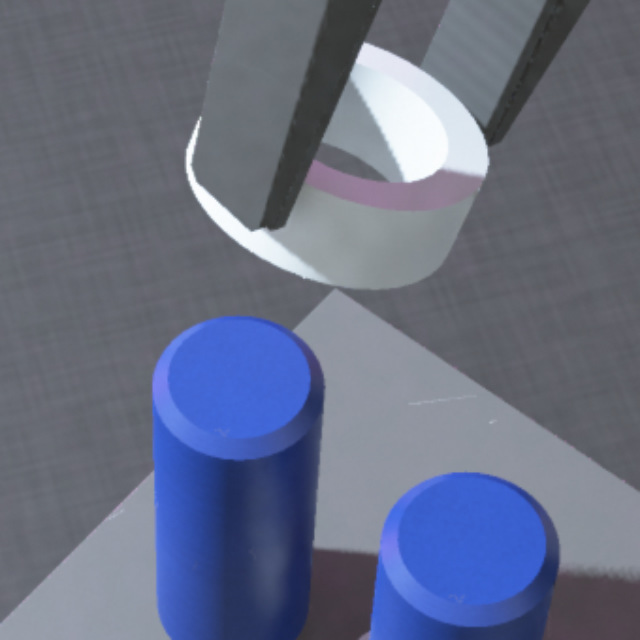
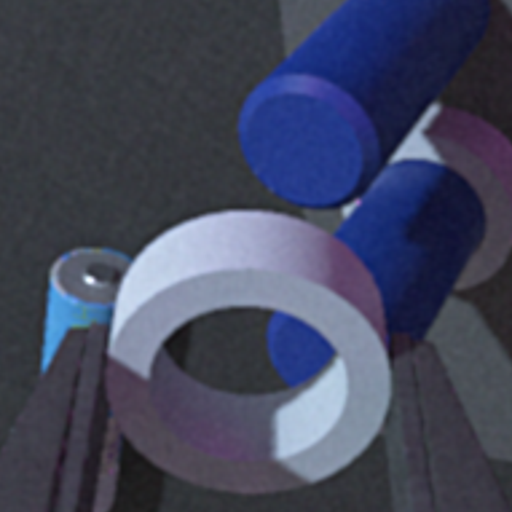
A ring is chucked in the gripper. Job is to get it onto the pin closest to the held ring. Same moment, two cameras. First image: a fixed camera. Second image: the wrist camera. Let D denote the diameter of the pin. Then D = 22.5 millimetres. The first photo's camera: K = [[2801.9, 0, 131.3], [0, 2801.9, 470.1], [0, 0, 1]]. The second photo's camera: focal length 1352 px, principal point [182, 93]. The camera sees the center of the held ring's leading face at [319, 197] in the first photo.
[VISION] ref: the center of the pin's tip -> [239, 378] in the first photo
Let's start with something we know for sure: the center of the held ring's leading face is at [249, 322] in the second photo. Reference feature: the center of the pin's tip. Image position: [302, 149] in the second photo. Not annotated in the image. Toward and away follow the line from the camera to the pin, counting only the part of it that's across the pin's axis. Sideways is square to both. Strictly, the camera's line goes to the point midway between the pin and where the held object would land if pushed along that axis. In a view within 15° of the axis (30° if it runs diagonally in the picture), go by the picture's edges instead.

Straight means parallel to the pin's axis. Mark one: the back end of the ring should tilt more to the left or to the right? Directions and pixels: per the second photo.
left

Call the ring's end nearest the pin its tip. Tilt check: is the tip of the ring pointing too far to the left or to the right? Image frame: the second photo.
left

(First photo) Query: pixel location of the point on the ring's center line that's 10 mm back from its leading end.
[347, 131]

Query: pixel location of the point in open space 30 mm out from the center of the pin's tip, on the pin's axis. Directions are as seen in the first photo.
[242, 240]

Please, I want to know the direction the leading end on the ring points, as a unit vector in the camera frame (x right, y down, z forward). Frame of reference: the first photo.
[-0.29, 0.70, 0.65]

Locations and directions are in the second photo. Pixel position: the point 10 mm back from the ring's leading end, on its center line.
[247, 374]

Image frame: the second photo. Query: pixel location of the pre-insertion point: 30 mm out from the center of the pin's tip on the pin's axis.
[212, 252]

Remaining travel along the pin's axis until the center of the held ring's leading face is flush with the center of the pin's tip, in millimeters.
36.0 mm

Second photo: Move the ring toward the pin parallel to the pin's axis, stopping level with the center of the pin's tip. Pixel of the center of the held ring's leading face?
[352, 188]

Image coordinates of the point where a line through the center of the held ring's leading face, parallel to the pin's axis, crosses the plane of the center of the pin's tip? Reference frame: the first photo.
[308, 365]

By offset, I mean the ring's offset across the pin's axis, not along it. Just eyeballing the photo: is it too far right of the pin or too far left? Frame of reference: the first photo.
It's too far right.

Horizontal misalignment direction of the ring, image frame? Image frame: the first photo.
right
